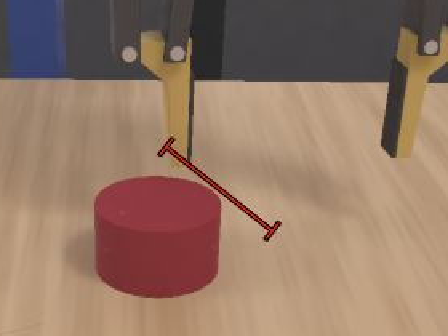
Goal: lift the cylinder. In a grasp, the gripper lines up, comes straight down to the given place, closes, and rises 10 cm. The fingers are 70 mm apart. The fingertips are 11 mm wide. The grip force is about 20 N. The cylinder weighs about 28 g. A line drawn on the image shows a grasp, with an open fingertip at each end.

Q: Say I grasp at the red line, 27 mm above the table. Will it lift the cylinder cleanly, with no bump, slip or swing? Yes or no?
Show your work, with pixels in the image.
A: Open fingertips: [166, 147] and [272, 231]
Way in: clear.
Between the pads: nothing. They close 4 mm short of it.
Answer: No
